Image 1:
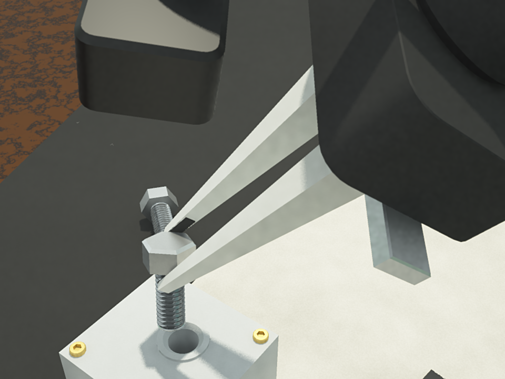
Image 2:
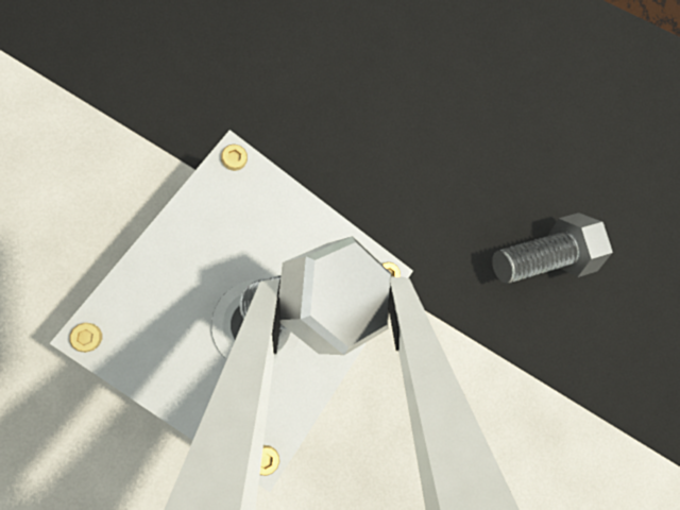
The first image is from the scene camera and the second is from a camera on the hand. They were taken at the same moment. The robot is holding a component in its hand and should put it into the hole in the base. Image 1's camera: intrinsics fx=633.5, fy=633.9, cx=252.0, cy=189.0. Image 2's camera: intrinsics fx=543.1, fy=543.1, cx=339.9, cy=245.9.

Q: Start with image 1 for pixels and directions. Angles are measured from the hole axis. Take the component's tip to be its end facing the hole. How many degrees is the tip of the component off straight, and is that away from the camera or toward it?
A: 17°, toward the camera
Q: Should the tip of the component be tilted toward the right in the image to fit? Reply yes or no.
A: yes
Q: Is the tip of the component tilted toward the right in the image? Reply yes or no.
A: no
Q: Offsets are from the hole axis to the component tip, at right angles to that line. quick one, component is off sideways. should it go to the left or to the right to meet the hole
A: to the right
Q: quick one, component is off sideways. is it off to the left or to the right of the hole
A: to the left
